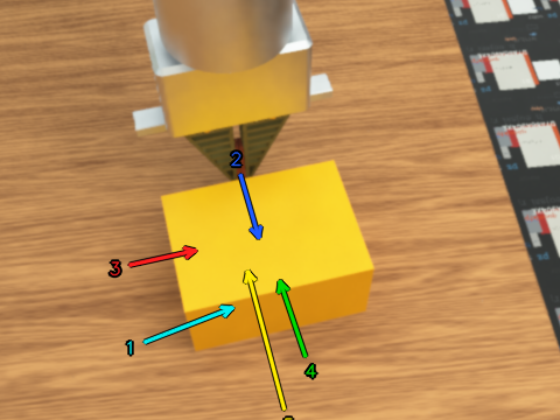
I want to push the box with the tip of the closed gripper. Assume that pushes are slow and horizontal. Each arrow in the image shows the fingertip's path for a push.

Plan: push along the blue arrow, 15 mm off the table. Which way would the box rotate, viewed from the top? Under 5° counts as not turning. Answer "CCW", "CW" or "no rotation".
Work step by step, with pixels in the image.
The push goes from [240, 175] to [258, 237].
In the image, it goes mostly down.
The center of mass is at [265, 254]. Projected to the push's height, it's at [265, 262].
The push's line passes through the center of mass.
Pushing down, through the center of mass, slides it with almost no turn.
Answer: no rotation
